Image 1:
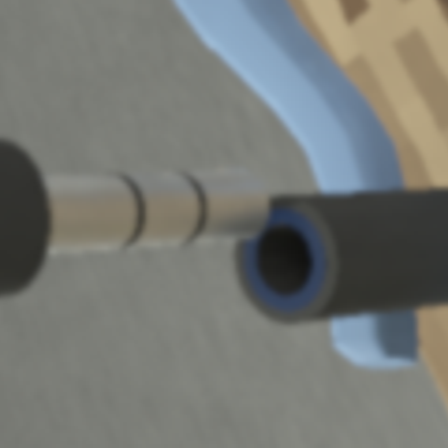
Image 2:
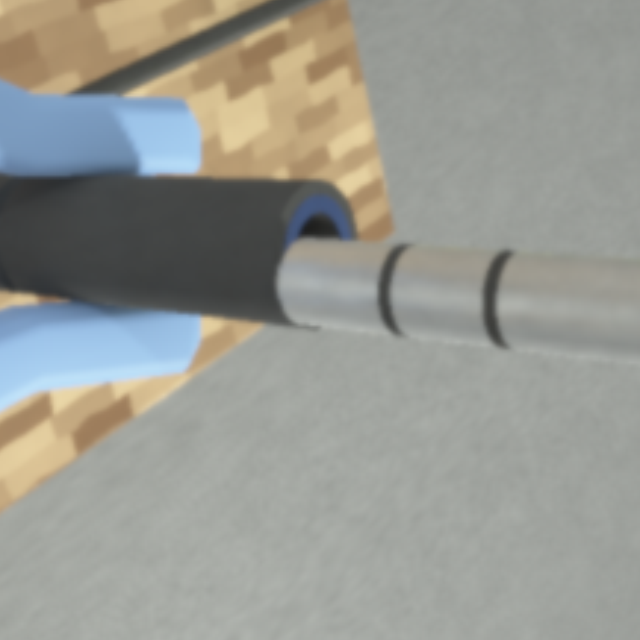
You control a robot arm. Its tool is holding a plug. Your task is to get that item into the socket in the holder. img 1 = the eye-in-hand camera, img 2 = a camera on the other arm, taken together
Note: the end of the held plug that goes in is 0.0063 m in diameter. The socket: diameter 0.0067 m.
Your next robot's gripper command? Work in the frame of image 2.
Shift the plug 2.1 mm toward the top of the picture and 5.3 mm to the far side. Then guide it straight in.
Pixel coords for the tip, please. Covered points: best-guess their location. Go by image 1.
(249, 204)
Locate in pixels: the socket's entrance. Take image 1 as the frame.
(283, 259)
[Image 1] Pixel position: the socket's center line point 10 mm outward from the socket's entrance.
(207, 265)
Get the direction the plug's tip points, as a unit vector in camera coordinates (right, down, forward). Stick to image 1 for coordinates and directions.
[0.82, 0.00, 0.57]
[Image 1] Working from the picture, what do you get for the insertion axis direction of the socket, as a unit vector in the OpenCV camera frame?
[0.82, 0.00, 0.57]
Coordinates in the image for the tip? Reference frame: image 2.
(293, 279)
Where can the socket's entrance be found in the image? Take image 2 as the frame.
(318, 254)
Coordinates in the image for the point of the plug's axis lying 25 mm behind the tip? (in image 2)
(638, 311)
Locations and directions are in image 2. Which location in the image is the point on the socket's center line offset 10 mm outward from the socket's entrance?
(434, 262)
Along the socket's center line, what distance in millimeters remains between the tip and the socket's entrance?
1.5 mm
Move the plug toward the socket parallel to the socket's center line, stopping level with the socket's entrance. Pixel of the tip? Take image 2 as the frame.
(277, 278)
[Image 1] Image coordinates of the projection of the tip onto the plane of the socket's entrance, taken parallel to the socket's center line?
(259, 203)
